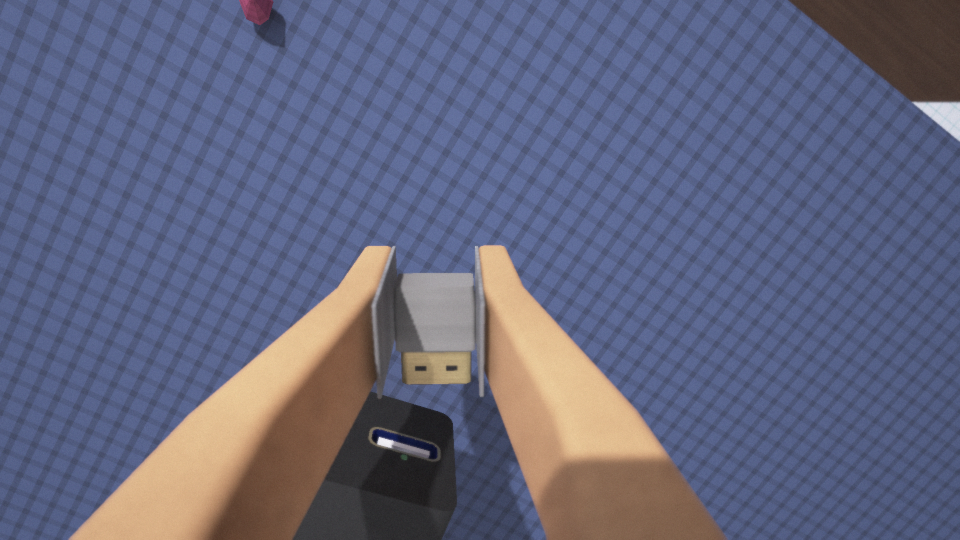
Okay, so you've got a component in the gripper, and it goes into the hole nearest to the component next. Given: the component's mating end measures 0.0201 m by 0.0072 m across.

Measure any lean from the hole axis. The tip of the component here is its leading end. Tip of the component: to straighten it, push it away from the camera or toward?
Toward
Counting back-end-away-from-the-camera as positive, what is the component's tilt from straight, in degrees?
-7 degrees
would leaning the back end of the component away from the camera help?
yes
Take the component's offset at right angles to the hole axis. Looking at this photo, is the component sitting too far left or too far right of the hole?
It's sitting too far right.
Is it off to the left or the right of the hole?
right
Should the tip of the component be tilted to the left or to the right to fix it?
The tip should be tilted to the left.
